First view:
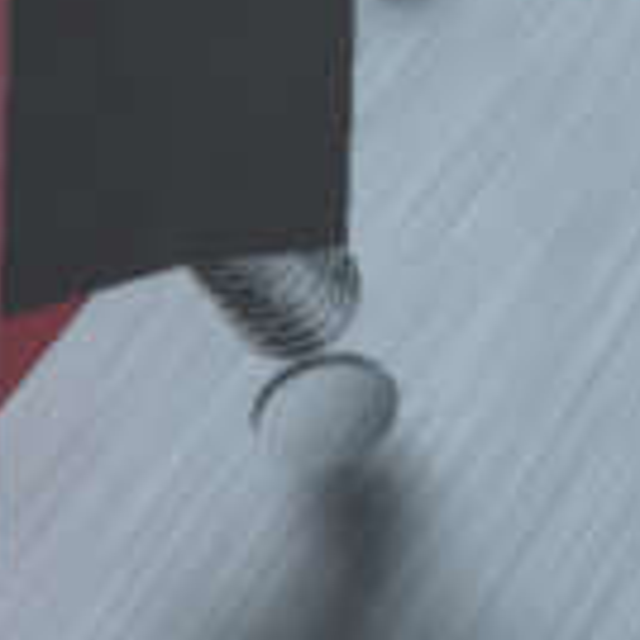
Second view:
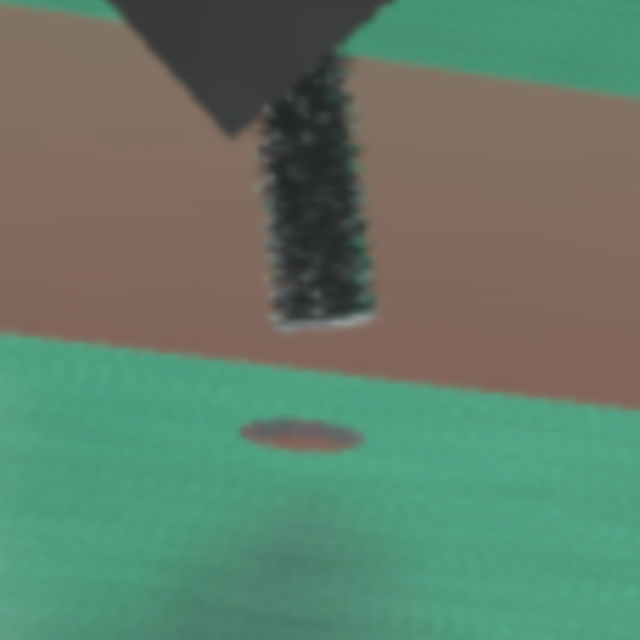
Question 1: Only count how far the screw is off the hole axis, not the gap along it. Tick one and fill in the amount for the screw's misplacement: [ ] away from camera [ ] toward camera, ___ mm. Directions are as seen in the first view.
Away from camera, 1 mm

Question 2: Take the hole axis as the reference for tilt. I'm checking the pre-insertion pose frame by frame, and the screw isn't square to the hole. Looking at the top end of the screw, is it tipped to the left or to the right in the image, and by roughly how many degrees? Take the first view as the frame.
To the left, about 11°

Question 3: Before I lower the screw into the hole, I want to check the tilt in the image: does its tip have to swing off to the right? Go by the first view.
No

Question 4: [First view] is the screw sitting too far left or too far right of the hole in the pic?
too far right

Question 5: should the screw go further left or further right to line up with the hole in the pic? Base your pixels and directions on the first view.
further left
